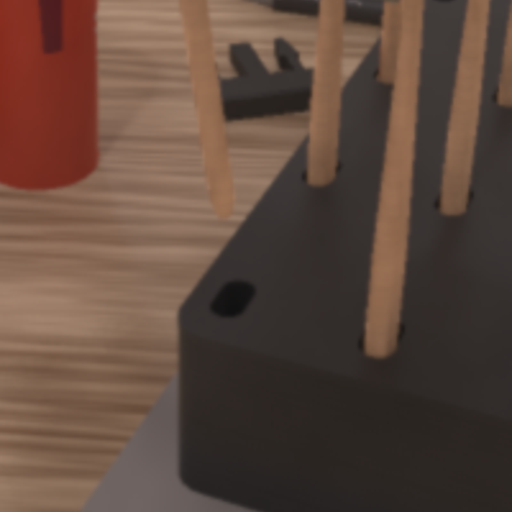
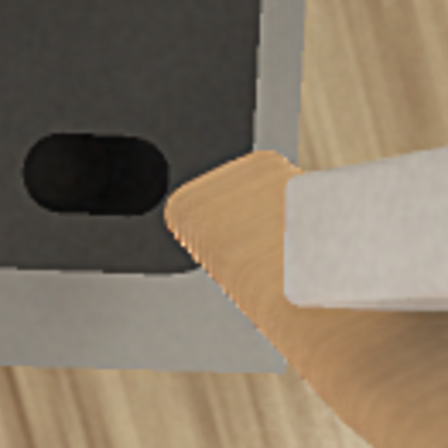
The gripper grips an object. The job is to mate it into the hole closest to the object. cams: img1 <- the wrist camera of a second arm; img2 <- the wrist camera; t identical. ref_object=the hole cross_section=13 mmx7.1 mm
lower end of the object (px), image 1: (223, 210)
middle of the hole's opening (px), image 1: (233, 298)
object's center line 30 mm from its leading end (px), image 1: (201, 62)
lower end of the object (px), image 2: (218, 186)
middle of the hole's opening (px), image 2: (96, 174)
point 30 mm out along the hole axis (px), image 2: (155, 185)
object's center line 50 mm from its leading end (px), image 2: (395, 345)
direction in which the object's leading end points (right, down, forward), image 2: [-0.26, -0.24, 0.93]
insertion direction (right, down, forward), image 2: [-0.27, -0.10, 0.96]
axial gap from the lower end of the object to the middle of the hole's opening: 24.2 mm
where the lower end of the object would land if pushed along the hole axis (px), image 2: (163, 177)
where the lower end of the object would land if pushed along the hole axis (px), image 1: (221, 315)
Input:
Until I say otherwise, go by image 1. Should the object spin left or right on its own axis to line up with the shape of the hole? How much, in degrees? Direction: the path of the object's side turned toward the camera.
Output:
left, 29°
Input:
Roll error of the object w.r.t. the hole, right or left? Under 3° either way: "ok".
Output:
right
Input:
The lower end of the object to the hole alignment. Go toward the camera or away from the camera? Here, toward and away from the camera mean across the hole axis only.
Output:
away
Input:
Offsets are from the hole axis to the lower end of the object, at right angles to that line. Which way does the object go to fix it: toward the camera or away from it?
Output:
Away from the camera, 5.5 mm.
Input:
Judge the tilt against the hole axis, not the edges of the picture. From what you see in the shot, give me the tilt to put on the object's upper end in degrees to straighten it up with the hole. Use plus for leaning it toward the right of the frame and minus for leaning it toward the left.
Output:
8°
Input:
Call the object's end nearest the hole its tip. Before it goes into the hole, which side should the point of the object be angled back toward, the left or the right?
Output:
It should be angled back toward the left.
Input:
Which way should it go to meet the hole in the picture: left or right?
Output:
Right
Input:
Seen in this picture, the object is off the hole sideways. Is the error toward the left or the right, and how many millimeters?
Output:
Toward the left, 2.1 mm
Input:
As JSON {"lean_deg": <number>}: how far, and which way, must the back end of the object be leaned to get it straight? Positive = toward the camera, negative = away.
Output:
{"lean_deg": 3}
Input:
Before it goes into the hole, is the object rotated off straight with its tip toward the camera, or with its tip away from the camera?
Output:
It's rotated with its tip toward the camera.
